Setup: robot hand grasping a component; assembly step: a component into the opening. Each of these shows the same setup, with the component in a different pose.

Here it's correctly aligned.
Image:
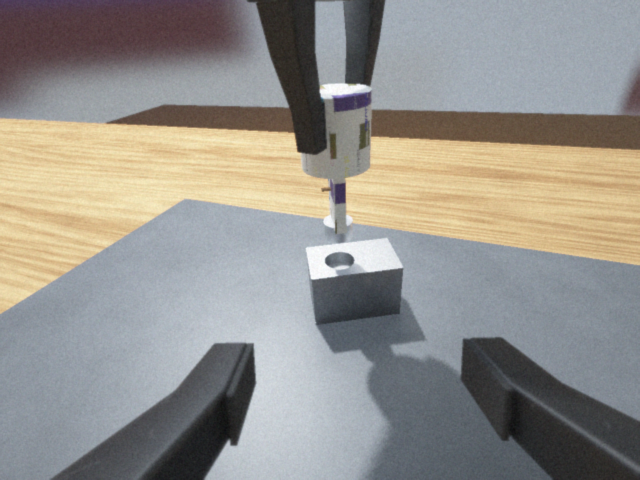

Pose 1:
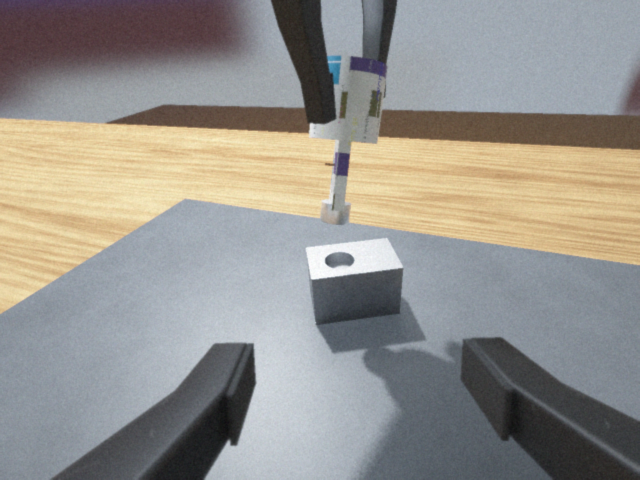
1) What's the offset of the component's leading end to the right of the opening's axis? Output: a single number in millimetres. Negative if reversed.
-2.1

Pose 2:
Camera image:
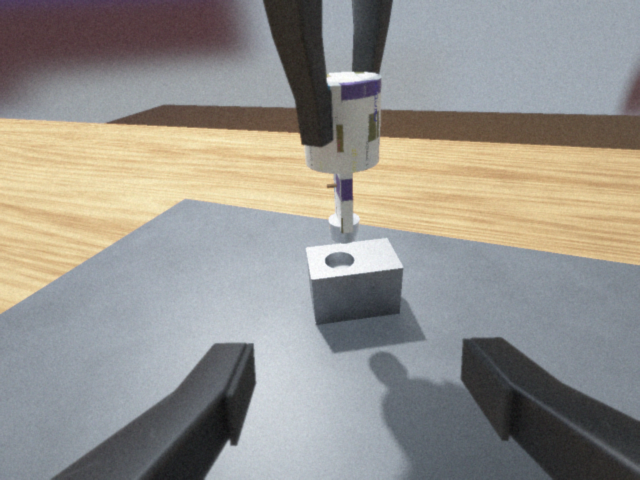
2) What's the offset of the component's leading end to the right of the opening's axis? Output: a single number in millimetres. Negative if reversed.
3.5

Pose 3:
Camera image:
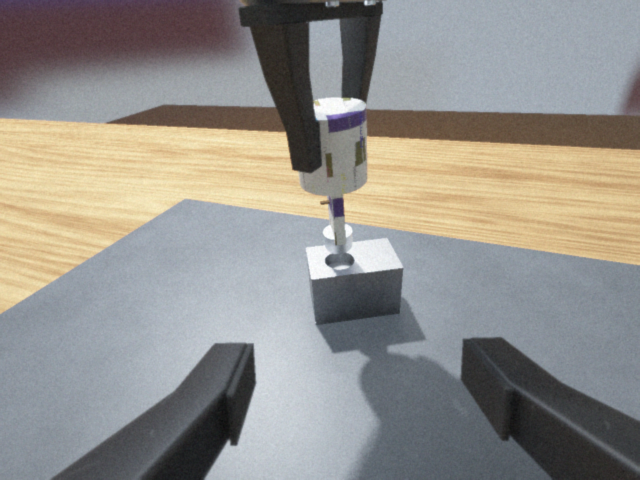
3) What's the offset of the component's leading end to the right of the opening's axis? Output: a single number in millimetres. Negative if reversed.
0.0

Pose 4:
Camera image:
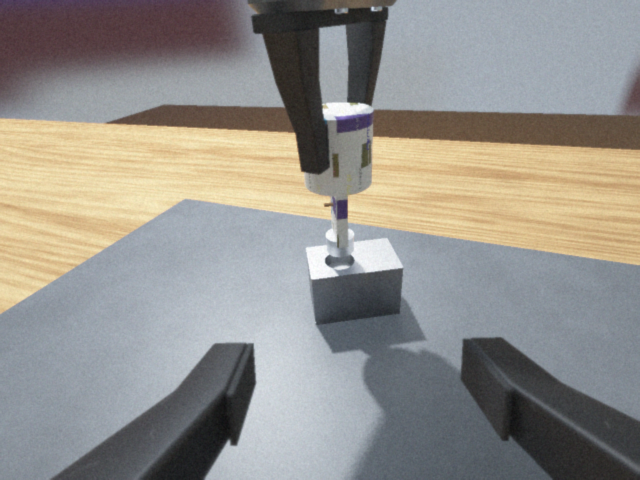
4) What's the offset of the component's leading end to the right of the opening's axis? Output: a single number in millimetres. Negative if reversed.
0.8

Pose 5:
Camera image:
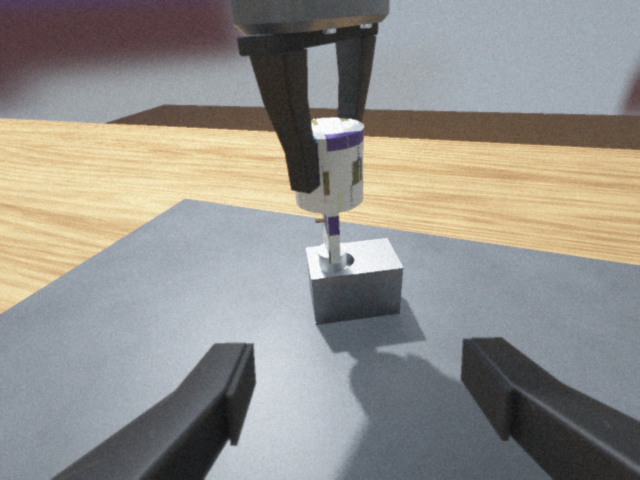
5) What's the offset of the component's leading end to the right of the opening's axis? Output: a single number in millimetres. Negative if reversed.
-4.4

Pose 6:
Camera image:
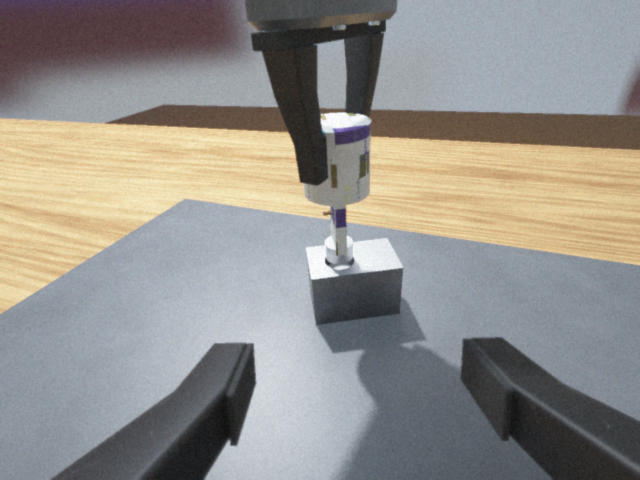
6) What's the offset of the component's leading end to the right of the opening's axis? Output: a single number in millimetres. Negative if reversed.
0.0

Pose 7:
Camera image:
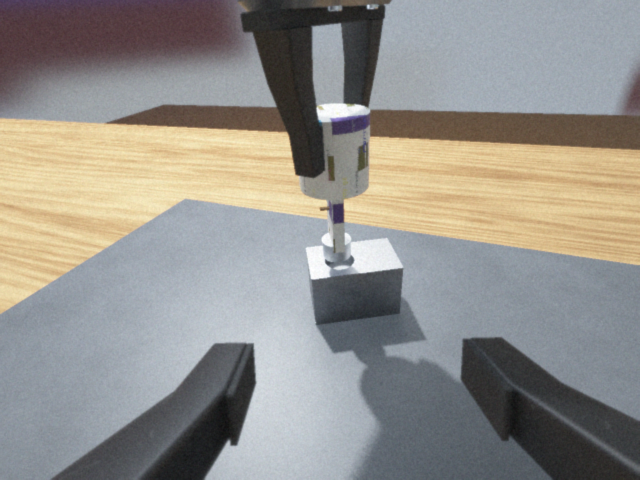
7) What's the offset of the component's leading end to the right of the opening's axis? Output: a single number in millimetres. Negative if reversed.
-1.4
